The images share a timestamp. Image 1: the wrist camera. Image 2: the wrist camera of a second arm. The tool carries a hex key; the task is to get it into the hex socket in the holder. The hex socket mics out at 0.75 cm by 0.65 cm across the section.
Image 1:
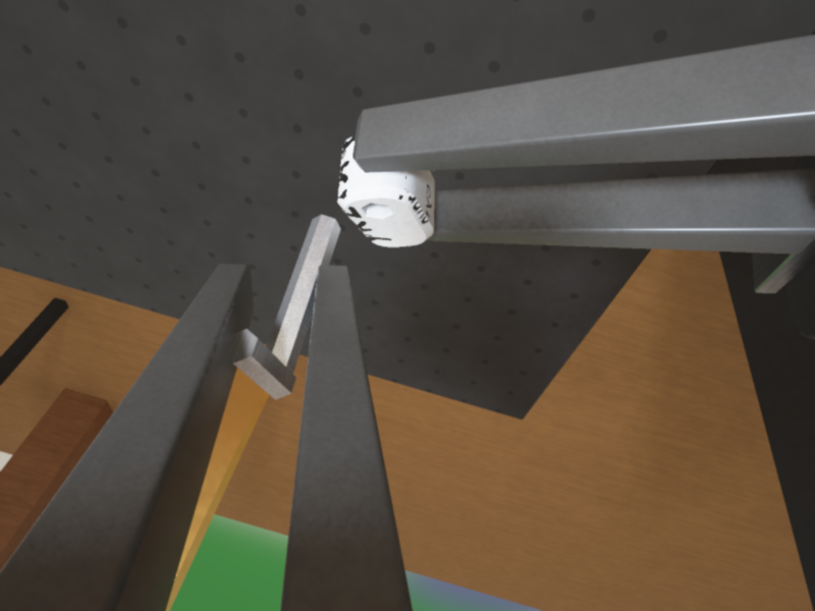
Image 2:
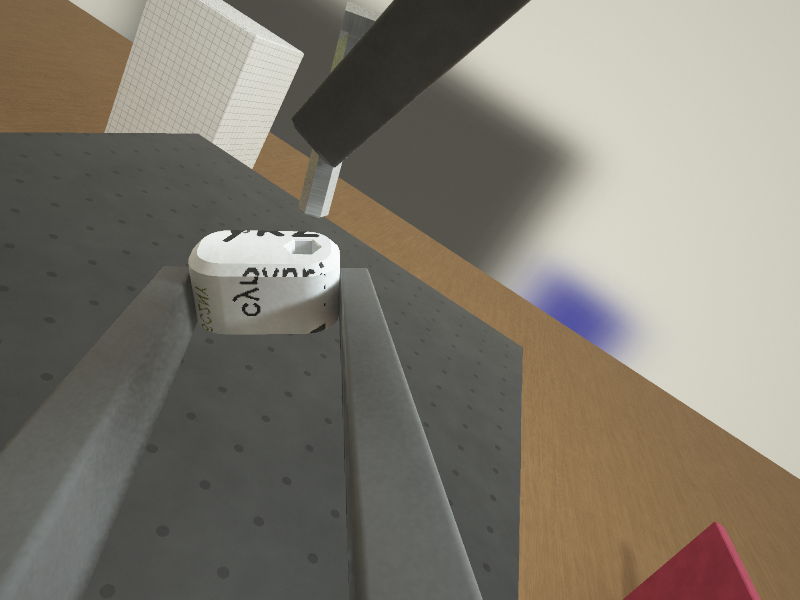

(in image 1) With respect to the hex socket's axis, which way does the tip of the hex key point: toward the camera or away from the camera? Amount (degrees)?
11° away
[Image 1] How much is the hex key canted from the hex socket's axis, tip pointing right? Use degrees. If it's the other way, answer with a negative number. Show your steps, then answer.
Tip at (327,222)
30 mm back along its center line: (288,334)
If it were straight, that would be at (315,346)
The difference has a component of 26.5 px left
At about 4.73 px/mm, that's 26.5 / 4.73 = 5.6 mm
Its tail end leans asin(5.6 / 30) = 11° that way, so its tip points right
Answer: +11
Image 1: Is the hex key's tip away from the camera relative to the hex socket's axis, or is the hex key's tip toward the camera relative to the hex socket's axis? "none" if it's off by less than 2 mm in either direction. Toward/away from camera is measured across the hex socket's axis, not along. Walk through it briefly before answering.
Image 1: tip at (327,222), hex socket at (376,211)
Image 2: tip at (312,212), hex socket at (302,246)
Let g be the gap along the axis, d the offset away from image 1's camera, and s the offset to the right in image 1
s ≈ -11.4 mm
In image 1 it looks 3.6 mm out along the axis: 0.89 g + 0.45 d + 0.02 s = 3.6
In image 2 it looks 2.5 mm across the axis (right is positive): -0.89 d - 0.46 s = 2.5
Solving: g = 2.7 mm, d = 3.1 mm
Answer: away
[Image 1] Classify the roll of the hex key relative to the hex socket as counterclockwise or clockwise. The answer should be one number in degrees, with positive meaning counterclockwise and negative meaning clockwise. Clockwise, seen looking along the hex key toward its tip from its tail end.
-2
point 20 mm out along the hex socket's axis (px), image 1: (371,291)
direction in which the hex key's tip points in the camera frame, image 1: [0.20, -0.86, 0.48]
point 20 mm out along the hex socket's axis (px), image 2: (300,153)
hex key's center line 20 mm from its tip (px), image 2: (334,125)
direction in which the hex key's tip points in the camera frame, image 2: [-0.30, 0.86, 0.41]
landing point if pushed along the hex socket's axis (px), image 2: (313,223)
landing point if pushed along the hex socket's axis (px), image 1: (328,212)
